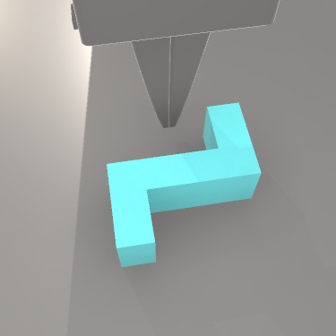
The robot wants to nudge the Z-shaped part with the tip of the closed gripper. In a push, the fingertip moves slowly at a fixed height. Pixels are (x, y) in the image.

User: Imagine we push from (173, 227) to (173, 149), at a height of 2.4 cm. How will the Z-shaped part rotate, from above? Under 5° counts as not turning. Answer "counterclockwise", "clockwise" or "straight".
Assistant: clockwise
